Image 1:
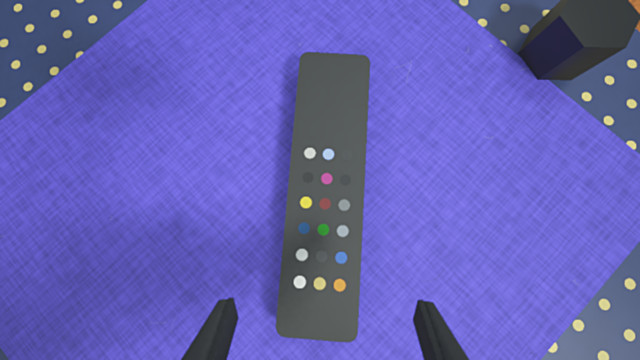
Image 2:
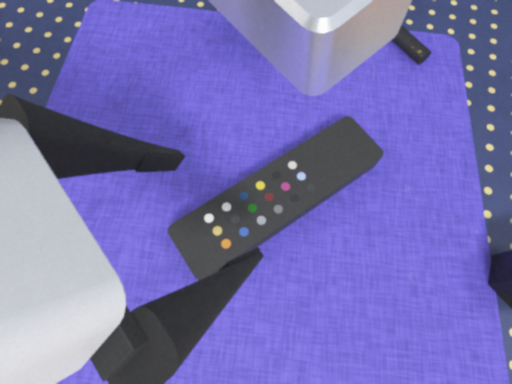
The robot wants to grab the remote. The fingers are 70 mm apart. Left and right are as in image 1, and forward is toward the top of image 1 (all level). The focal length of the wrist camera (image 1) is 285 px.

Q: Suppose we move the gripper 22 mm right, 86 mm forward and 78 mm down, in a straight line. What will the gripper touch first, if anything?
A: The remote

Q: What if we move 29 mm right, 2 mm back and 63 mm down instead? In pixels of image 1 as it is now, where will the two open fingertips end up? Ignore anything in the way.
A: (314, 282) and (429, 283)

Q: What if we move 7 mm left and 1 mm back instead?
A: (218, 309) and (395, 311)
